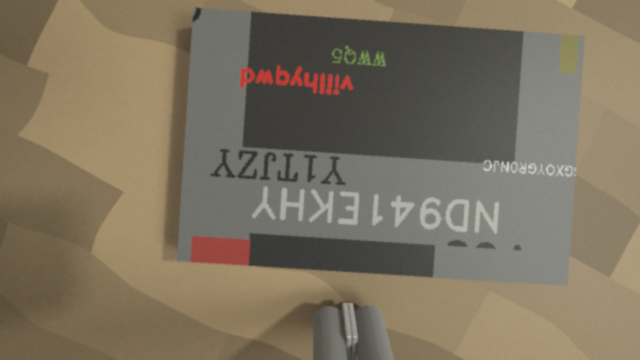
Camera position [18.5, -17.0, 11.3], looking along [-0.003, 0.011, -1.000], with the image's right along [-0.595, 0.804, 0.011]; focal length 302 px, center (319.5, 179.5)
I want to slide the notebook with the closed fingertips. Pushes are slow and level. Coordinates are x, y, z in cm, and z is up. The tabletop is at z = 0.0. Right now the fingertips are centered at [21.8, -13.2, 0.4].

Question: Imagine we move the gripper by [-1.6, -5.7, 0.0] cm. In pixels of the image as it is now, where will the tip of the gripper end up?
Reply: [246, 186]

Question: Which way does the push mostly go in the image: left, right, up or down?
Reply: up

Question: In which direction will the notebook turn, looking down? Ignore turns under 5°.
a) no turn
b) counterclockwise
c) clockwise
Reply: c
